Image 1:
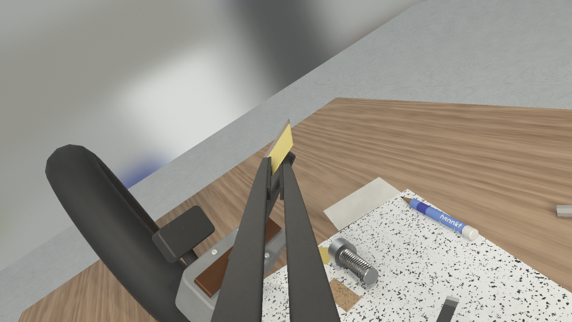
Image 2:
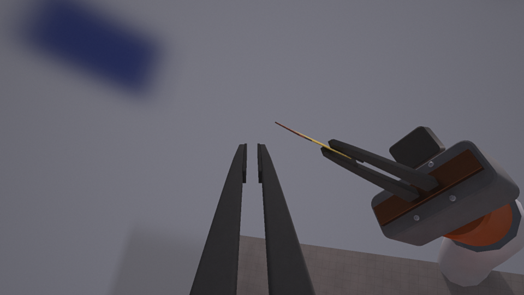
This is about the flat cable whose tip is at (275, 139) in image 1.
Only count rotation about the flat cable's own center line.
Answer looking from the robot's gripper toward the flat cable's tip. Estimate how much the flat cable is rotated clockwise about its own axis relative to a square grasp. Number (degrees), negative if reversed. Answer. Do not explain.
32
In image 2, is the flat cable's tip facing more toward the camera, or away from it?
Toward
